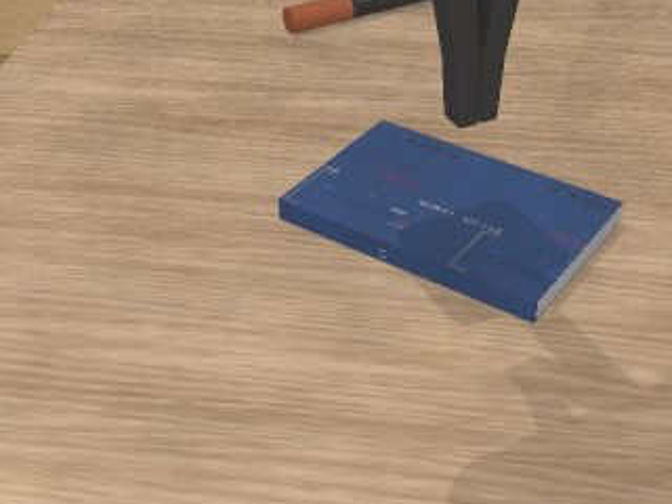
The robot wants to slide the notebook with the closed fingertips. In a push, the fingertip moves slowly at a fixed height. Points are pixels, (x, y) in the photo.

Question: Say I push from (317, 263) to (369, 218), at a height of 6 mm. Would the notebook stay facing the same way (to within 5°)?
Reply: No
